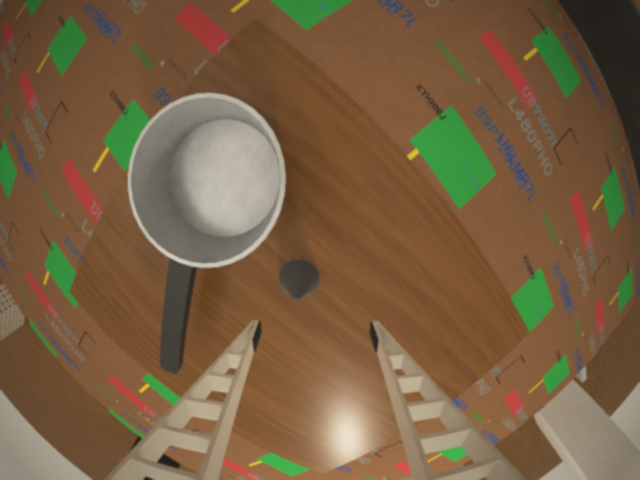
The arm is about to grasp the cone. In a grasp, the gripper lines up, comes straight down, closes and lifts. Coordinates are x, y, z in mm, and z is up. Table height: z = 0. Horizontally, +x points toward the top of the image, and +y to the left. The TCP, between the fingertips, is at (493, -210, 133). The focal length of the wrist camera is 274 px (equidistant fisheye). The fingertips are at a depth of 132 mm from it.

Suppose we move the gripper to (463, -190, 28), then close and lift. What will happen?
It's held firmly, and lifts cleanly.
